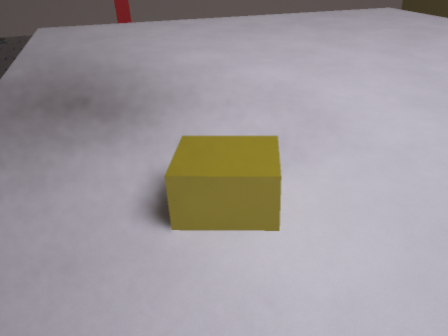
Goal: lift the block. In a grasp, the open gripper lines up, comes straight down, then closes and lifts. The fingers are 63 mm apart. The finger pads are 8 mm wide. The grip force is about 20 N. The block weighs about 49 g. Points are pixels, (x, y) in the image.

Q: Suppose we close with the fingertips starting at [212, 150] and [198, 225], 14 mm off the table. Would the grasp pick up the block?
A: Yes
